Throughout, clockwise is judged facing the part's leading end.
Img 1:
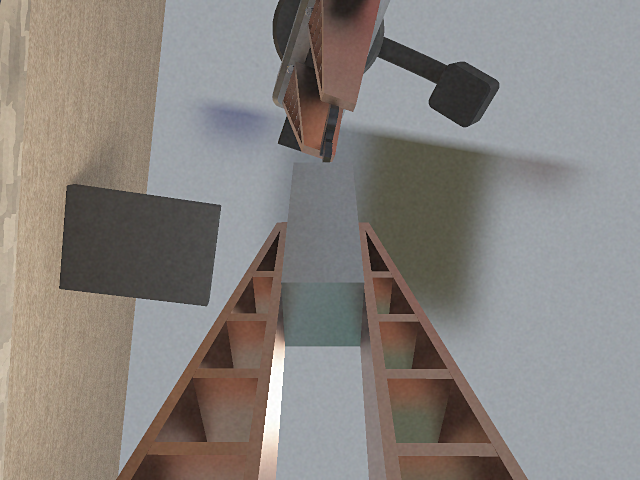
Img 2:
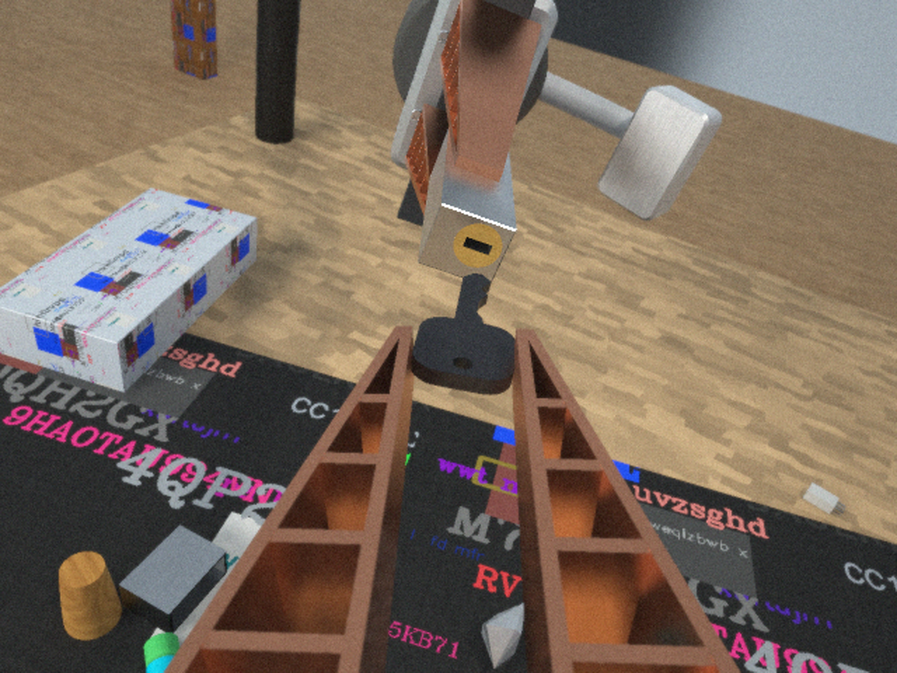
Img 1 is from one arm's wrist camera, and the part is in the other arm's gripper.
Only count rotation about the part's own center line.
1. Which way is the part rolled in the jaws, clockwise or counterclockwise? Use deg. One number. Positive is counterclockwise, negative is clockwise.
8
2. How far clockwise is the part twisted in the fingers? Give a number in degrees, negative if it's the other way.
-8
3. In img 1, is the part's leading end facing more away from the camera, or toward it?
Toward
